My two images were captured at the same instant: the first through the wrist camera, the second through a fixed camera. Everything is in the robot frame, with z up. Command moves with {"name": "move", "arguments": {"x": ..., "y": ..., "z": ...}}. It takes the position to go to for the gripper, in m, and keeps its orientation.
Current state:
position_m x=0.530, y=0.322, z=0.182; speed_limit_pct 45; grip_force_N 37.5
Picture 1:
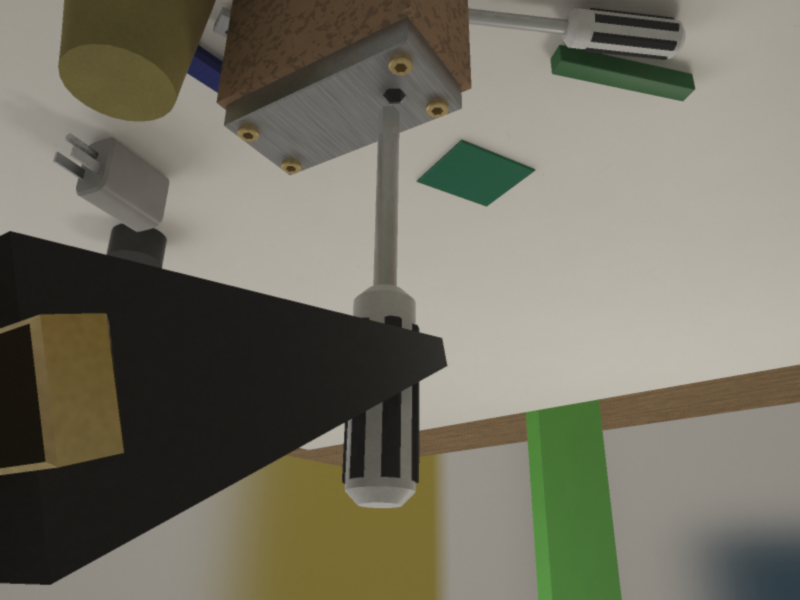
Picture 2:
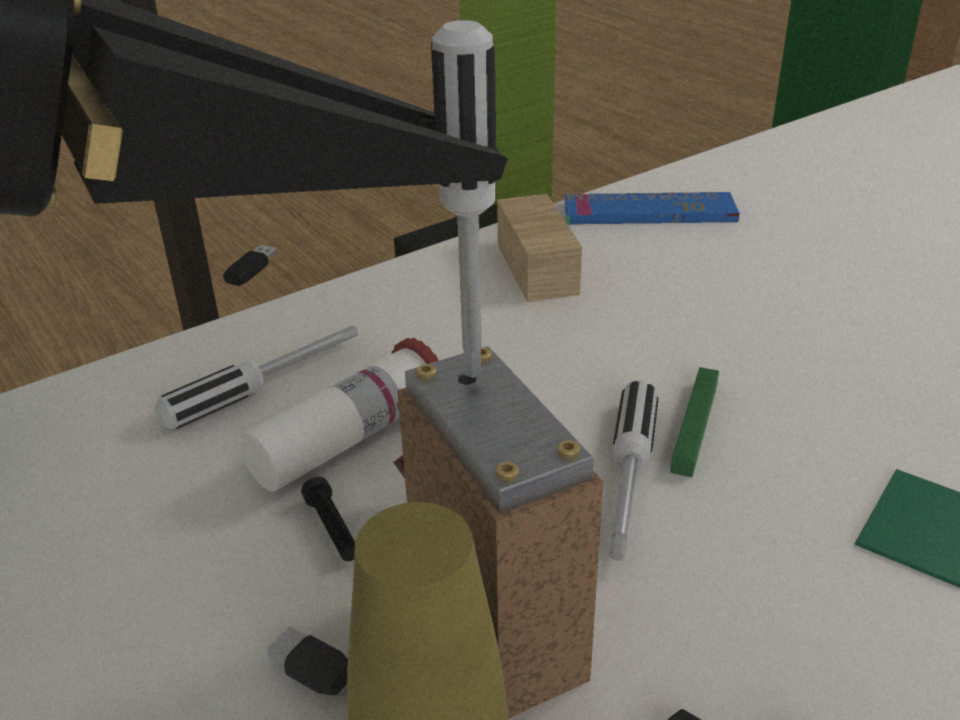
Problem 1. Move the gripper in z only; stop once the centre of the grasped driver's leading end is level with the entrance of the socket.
{"name": "move", "arguments": {"x": 0.530, "y": 0.322, "z": 0.179}}
